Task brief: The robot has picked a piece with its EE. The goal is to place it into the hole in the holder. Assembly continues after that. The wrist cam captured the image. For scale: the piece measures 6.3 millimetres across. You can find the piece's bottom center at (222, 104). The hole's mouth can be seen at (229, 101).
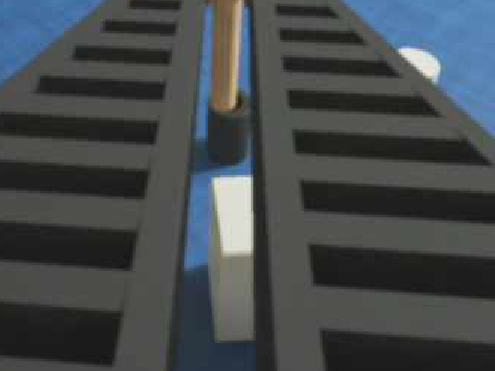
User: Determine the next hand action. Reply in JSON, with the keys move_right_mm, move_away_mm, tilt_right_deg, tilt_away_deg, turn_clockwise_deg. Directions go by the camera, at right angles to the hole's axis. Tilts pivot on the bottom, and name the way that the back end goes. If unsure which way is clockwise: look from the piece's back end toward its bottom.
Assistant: {"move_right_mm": 2.1, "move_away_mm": 36.4, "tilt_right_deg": 0, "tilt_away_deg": 0, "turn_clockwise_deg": 0}
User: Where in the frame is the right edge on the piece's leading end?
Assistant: (232, 104)
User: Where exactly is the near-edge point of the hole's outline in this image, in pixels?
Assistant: (229, 109)
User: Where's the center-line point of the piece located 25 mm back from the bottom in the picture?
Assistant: (226, 19)
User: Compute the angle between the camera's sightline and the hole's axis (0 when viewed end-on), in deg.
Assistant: 48.1 degrees
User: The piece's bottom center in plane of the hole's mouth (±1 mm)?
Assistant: no
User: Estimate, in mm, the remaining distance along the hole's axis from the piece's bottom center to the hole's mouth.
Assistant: 31.6 mm
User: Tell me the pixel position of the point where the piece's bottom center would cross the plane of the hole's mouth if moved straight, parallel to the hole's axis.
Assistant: (218, 192)
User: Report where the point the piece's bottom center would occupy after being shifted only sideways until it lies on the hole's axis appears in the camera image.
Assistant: (234, 21)
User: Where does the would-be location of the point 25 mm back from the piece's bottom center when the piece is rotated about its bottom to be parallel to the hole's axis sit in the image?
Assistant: (226, 19)
